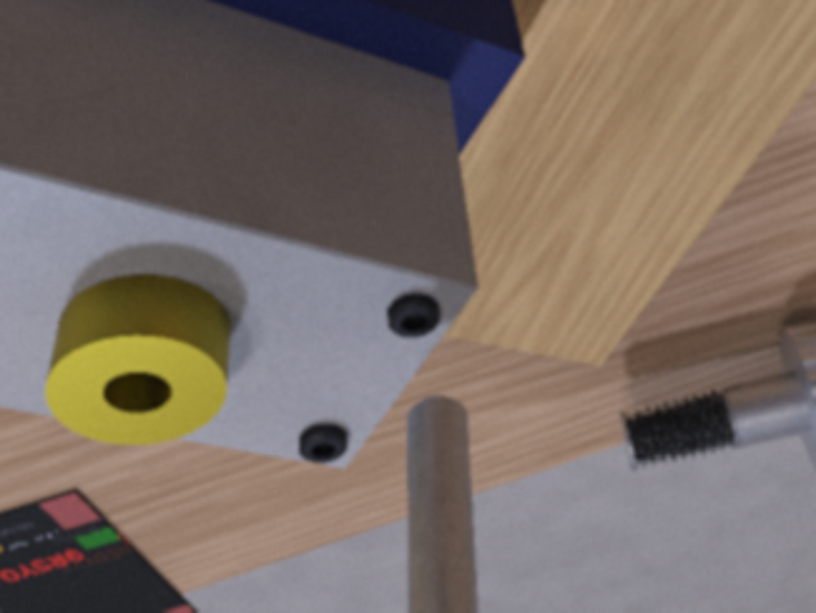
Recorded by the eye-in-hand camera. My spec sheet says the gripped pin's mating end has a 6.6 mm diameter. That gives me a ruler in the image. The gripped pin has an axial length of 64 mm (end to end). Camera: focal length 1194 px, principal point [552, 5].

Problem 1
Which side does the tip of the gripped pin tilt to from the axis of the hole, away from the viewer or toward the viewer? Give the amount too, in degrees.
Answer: 1° toward
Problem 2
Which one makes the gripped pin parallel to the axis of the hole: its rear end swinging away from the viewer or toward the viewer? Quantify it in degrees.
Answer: 1° toward
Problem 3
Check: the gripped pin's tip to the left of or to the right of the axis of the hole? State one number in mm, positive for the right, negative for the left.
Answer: 31.0
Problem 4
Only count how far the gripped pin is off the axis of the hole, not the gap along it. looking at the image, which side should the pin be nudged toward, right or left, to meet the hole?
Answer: left
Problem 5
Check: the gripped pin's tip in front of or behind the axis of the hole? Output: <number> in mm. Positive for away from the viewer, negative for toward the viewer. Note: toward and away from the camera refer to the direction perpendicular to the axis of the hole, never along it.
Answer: 3.5
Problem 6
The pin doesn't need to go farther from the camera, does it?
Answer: No, it doesn't.
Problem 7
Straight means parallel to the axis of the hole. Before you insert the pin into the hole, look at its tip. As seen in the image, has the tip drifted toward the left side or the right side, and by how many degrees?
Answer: The right side, 3 degrees
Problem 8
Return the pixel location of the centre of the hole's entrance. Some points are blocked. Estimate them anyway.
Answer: [137, 392]
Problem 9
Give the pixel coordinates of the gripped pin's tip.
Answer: [437, 408]
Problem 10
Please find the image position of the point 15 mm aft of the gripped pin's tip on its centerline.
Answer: [441, 538]
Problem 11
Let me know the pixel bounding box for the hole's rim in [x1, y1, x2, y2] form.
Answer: [102, 371, 172, 413]
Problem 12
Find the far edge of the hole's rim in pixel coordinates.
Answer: [139, 413]
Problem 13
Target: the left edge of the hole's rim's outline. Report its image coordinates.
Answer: [102, 394]
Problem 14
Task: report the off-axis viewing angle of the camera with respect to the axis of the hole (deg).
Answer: 53
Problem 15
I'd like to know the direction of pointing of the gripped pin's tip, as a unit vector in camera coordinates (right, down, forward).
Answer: [-0.10, -0.59, 0.80]
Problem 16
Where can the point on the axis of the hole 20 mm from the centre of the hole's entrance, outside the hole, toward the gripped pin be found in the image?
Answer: [112, 580]
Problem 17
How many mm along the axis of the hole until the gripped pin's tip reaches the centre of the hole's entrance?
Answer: 1.4 mm
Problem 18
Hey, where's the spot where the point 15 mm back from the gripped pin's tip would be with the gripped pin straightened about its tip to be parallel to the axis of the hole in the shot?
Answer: [450, 537]
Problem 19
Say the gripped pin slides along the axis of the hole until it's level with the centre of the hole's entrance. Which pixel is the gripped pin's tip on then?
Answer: [436, 397]
